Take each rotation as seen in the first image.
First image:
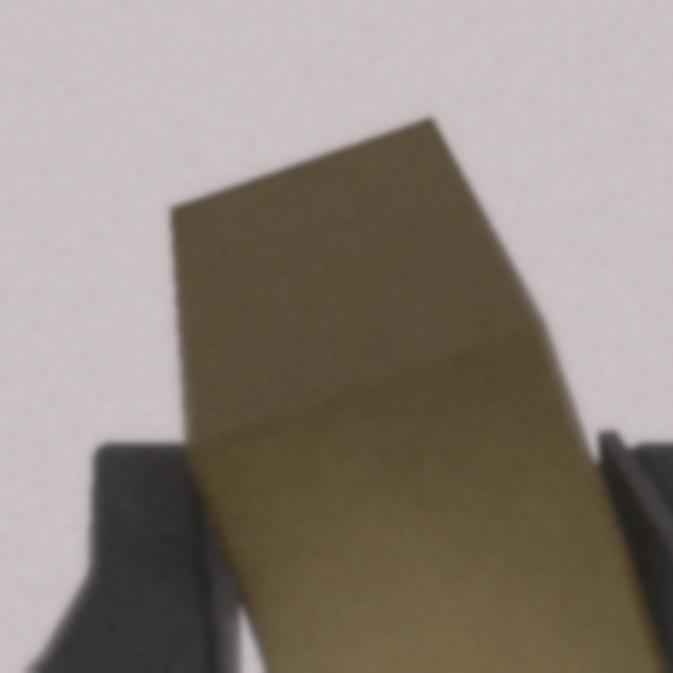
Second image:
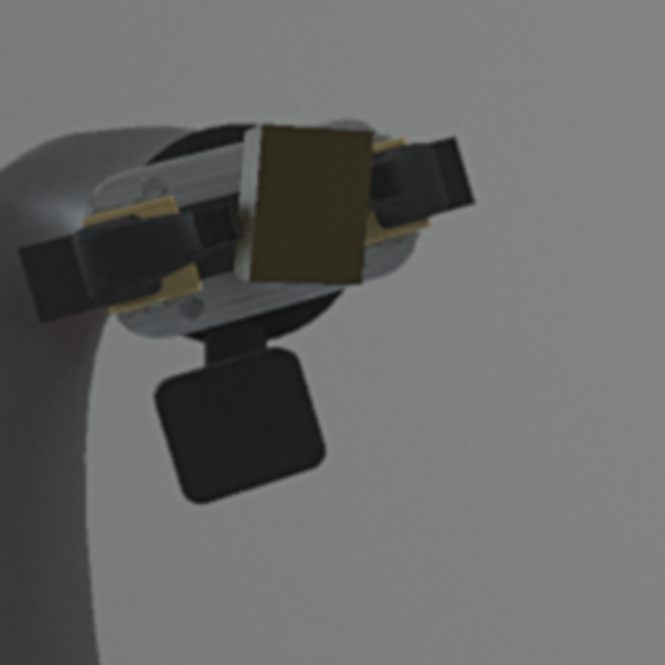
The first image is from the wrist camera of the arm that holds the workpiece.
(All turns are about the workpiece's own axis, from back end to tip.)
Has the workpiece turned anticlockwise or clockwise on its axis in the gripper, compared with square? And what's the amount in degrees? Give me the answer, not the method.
19° anticlockwise
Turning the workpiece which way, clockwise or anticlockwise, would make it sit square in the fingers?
clockwise
